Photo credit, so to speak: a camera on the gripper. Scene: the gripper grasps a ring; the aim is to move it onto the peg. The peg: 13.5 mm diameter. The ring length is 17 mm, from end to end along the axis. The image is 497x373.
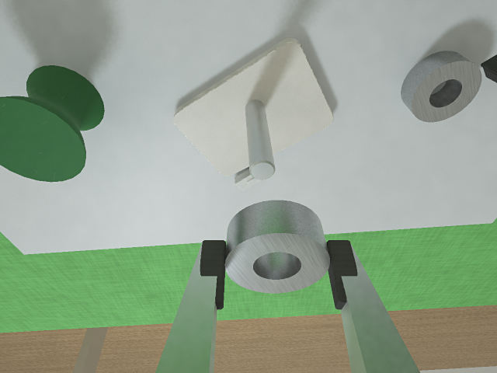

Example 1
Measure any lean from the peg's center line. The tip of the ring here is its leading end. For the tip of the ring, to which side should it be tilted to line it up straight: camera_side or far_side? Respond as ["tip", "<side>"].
["tip", "camera_side"]

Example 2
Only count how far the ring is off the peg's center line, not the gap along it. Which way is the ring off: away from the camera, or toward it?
away

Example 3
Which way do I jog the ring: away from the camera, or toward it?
toward

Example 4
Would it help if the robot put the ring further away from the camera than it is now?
No

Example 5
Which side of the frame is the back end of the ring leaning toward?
Left

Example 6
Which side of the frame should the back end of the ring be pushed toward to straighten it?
Right

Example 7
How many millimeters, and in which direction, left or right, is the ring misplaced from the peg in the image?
1.8 mm, right

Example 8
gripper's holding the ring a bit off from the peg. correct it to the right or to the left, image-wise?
to the left

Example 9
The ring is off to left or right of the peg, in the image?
Right
